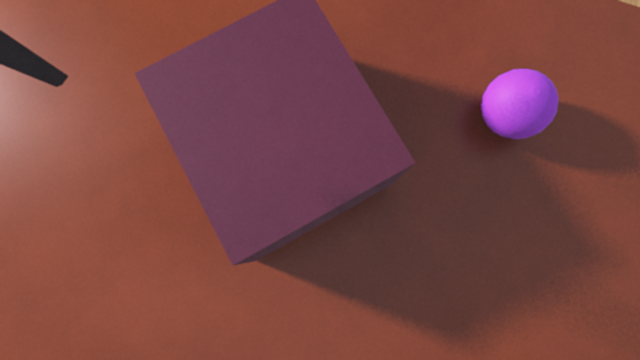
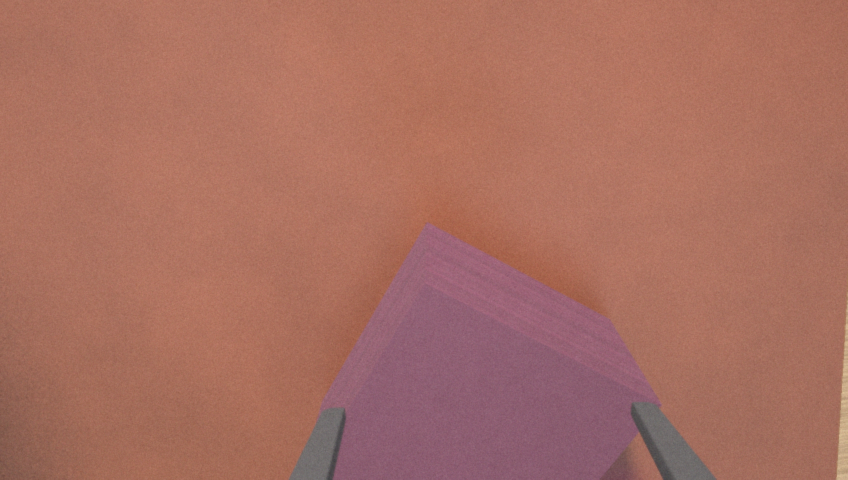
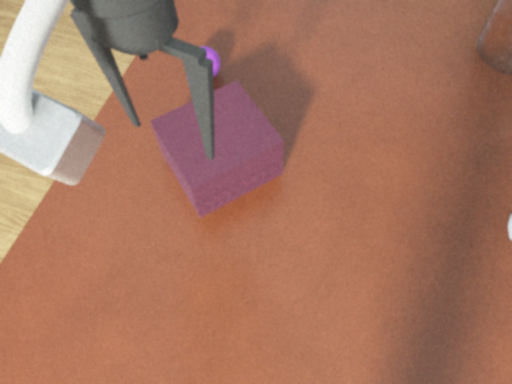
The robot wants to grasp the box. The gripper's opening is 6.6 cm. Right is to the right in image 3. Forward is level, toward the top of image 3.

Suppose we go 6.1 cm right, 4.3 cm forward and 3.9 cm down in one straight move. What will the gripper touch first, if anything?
Nothing
